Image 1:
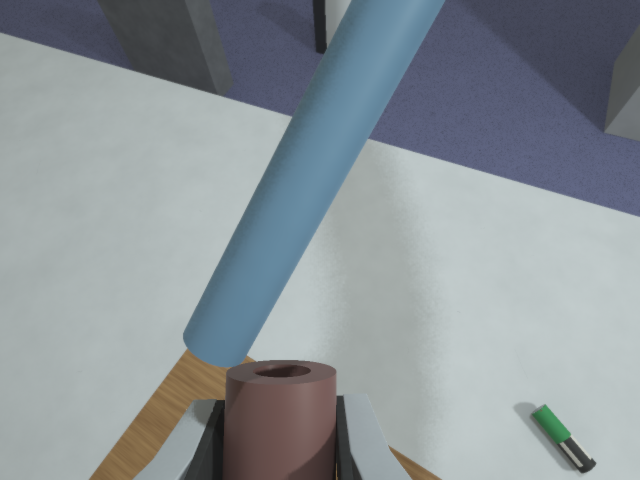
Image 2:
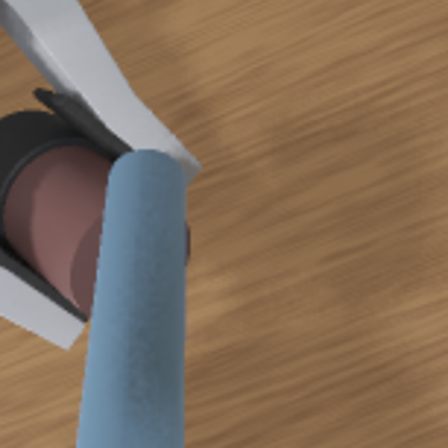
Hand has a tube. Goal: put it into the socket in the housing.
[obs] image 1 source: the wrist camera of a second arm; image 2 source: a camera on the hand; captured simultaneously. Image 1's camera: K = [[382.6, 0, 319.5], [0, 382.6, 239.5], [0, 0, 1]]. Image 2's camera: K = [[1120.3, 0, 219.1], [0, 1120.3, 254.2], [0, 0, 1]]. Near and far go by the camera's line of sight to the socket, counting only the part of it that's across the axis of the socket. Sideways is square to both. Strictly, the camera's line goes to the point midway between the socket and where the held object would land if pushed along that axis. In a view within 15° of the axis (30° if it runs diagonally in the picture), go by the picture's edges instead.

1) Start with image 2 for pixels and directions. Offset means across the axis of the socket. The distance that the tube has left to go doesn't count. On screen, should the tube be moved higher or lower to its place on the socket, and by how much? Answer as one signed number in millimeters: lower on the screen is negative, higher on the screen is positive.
-12.1 mm
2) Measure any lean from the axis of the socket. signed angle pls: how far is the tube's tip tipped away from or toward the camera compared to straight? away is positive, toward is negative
+22°
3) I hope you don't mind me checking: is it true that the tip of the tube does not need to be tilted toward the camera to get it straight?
No
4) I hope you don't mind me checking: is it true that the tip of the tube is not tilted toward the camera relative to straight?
Yes
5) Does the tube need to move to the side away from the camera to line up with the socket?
Yes
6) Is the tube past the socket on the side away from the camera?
No
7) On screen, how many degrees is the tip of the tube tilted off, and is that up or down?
27°, up
